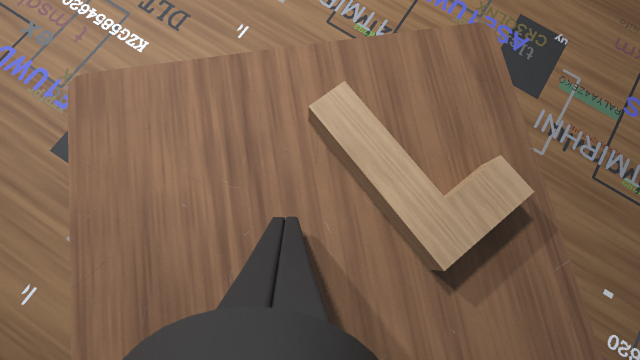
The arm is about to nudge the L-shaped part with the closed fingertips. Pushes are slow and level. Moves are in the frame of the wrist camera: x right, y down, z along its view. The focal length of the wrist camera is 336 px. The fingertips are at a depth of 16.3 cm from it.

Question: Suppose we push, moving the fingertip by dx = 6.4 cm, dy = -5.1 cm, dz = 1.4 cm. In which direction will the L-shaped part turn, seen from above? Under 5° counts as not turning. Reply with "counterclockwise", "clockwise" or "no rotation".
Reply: clockwise

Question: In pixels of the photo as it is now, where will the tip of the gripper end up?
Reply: (410, 122)

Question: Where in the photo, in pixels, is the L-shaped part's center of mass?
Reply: (411, 181)
